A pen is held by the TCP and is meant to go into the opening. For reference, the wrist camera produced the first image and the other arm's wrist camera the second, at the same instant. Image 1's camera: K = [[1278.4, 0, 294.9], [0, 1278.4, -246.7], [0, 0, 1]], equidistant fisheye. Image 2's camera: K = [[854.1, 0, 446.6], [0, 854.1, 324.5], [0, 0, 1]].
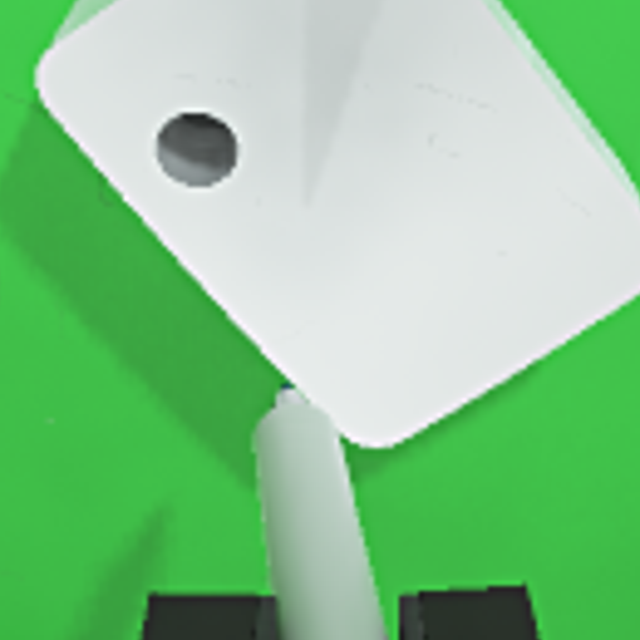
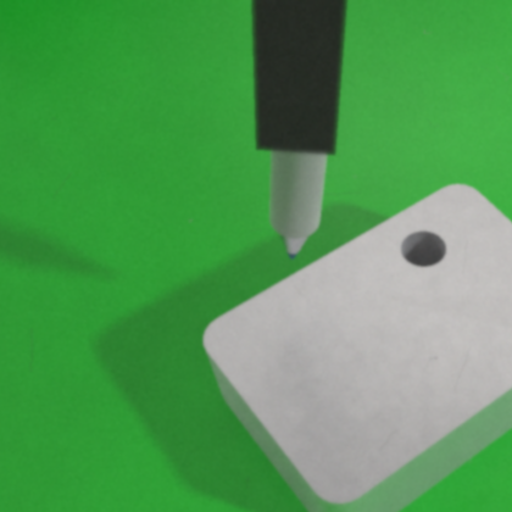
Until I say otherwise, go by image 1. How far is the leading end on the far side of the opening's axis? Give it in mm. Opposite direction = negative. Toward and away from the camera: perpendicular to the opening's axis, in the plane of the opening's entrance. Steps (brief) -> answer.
Image 1: leading end at [286, 386], opening at [196, 150]
Image 2: leading end at [292, 257], opening at [423, 248]
Let g be the gap along the axis, d the offset away from image 1's camera, and s the offset to the right in image 1
s ≈ 16.0 mm
In image 1 it looks 30.1 mm out along the axis: 0.42 g + 0.9 d - 0.1 s = 30.1
In image 2 it looks -2.7 mm out along the axis: 0.63 g + 0.06 d - 0.78 s = -2.7
Solving: g = 12.7 mm, d = 29.3 mm
So: 29.3

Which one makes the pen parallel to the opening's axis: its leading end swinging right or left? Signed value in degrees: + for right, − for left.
4

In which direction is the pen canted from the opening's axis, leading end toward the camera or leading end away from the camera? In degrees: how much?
9 degrees away
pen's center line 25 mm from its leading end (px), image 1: [301, 473]
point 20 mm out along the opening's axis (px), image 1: [182, 216]
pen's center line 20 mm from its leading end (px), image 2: [295, 206]
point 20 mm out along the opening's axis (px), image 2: [424, 194]
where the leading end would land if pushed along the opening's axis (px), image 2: [298, 290]
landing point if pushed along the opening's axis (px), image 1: [288, 337]

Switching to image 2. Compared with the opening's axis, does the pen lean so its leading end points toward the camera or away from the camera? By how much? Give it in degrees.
6 degrees away

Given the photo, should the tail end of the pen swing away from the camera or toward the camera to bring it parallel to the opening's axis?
away
